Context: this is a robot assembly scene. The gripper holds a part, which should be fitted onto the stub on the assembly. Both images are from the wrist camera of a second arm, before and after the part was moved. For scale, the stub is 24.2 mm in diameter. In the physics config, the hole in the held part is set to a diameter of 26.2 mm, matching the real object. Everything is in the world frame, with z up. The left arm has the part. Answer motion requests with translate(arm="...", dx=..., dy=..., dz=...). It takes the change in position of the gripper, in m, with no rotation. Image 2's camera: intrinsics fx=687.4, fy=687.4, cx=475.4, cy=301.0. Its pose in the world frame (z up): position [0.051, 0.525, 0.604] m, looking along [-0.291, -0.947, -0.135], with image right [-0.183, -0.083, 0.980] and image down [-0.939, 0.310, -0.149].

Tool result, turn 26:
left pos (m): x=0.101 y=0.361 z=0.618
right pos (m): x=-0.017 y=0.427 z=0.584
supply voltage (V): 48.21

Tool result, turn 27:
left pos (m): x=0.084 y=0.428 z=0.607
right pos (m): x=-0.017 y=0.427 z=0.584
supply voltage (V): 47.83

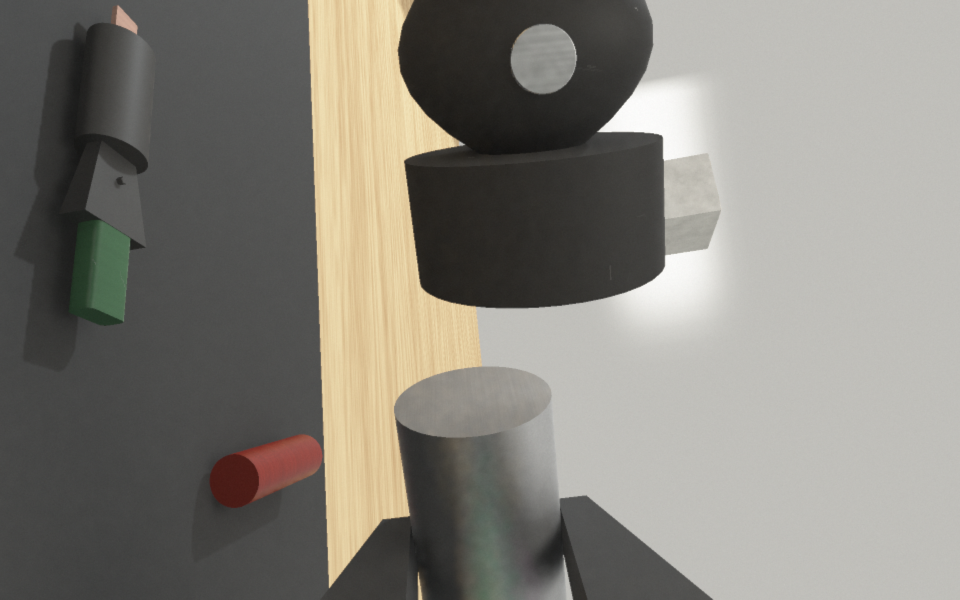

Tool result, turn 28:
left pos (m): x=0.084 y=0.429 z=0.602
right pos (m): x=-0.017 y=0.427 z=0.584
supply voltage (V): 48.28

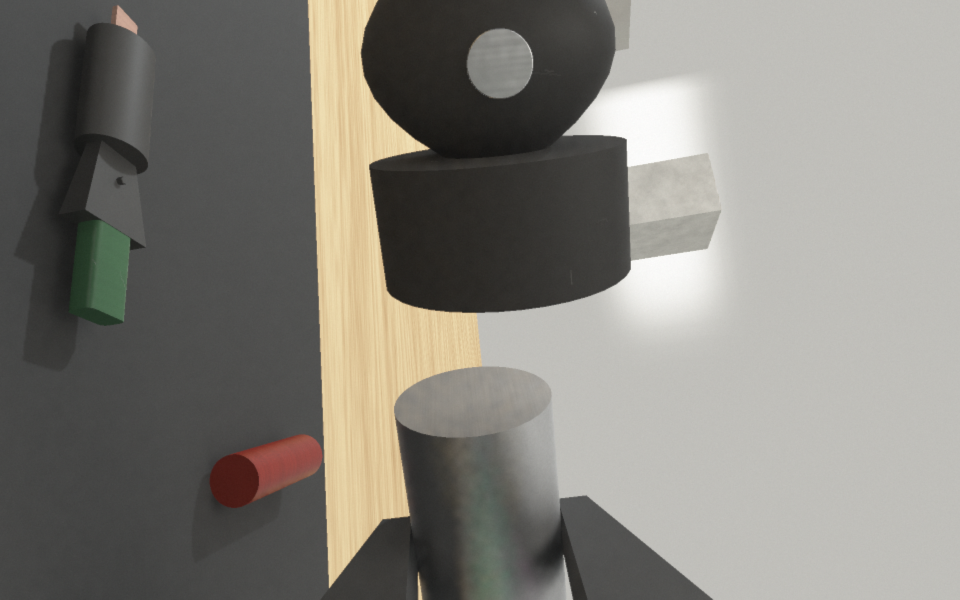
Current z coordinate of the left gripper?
0.602 m

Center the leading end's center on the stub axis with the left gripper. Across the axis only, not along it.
translate(arm="left", dx=0.001, dy=0.001, dz=-0.007)

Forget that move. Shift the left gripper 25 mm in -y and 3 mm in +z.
translate(arm="left", dx=0.000, dy=-0.025, dz=0.003)
